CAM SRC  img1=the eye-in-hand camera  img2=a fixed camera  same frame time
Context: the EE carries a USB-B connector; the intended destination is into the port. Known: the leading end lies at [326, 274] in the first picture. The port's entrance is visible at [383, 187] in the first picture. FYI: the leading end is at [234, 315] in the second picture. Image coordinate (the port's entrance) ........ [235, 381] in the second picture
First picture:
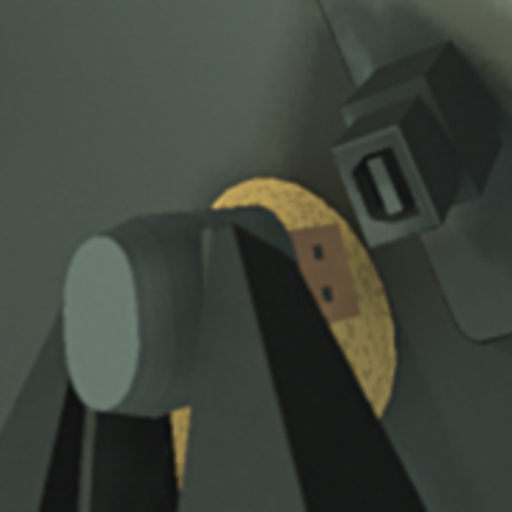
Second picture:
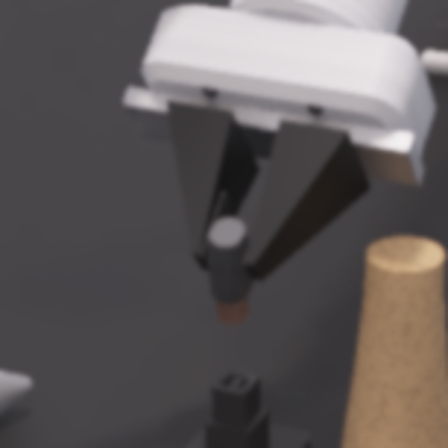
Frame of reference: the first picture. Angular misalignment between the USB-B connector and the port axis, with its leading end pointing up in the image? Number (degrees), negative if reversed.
-15
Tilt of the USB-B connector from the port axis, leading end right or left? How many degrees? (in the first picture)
right, 14 degrees
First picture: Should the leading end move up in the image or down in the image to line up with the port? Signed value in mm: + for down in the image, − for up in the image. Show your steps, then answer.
Leading end at [326, 274], port at [383, 187]
Gap along the axis ≈ 23.1 mm
Pushed straight in, it lands at [382, 187]
Its miss has a component of 0.3 px down in the image
Scale that way ≈ 8.41 px/mm
Offset = 0.3 / 8.41 = 0.0 mm
=> 0.0
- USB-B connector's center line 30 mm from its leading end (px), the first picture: [146, 309]
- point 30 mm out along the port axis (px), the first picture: [305, 307]
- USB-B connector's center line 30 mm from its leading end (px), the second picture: [228, 246]
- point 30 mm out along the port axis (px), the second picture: [233, 295]
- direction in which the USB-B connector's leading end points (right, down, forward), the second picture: [0.01, 0.54, 0.84]
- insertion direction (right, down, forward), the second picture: [-0.01, 0.81, 0.59]
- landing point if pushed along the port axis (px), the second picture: [236, 381]
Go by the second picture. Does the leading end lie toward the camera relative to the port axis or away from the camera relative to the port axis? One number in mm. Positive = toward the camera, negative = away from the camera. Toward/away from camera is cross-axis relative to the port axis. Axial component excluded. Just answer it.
0.0
